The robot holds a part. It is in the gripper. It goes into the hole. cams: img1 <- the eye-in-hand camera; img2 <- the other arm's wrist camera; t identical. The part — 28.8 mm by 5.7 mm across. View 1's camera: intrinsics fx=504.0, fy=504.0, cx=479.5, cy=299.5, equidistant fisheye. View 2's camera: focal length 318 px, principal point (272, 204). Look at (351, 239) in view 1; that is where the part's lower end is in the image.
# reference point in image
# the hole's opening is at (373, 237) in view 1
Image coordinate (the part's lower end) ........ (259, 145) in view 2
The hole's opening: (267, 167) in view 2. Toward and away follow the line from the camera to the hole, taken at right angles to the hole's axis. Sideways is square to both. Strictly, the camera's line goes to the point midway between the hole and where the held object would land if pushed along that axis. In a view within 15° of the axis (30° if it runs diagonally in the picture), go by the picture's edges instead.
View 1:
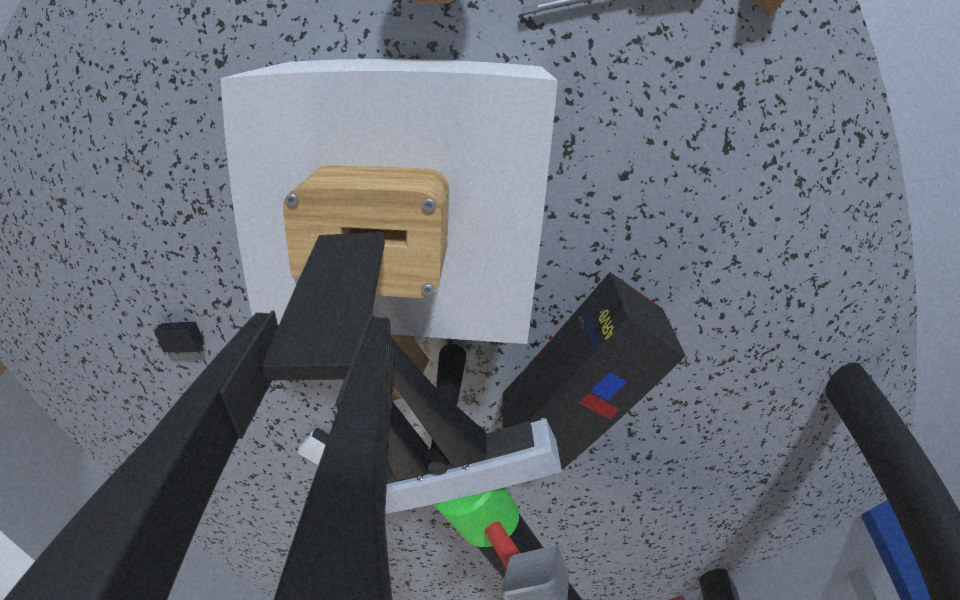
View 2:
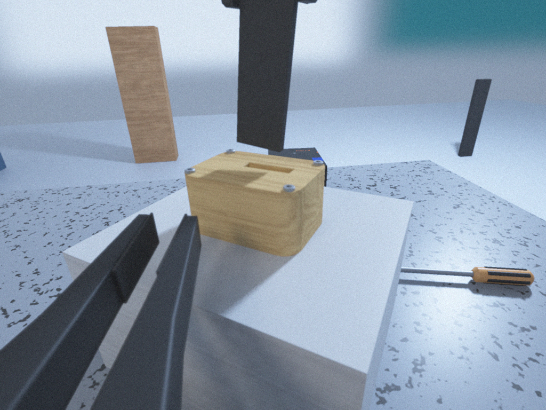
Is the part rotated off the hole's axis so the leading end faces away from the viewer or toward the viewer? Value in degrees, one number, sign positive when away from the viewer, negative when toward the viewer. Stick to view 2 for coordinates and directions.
4
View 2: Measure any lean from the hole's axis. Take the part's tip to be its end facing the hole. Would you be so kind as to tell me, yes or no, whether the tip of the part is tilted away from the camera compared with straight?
Yes
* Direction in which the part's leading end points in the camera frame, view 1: [-0.09, -0.52, 0.85]
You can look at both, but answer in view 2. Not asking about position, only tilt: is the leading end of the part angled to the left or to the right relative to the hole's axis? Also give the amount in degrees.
Left, 6°
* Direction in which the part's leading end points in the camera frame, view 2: [-0.08, 0.86, 0.50]
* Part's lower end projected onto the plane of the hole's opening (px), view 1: (358, 229)
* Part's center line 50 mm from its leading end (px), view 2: (265, 54)
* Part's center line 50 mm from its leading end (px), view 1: (332, 299)
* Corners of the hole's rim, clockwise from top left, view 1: (340, 227), (406, 231), (406, 246), (341, 242)
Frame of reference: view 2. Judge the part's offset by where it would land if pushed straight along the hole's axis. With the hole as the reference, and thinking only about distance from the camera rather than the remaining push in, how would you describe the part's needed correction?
Closer to the camera
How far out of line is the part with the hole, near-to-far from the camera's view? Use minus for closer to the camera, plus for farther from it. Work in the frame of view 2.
+6 mm
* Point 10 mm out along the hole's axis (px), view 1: (368, 246)
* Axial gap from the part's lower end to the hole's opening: 11 mm
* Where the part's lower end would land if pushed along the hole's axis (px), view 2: (260, 164)
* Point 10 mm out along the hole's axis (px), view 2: (267, 151)
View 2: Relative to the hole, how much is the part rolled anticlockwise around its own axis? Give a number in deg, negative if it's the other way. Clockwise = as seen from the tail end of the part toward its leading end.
3
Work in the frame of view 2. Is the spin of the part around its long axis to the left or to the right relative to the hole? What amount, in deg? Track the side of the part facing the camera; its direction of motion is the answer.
Right, 3°
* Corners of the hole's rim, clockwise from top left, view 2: (242, 166), (248, 162), (293, 168), (288, 173)
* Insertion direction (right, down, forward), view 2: [0.02, 0.90, 0.44]
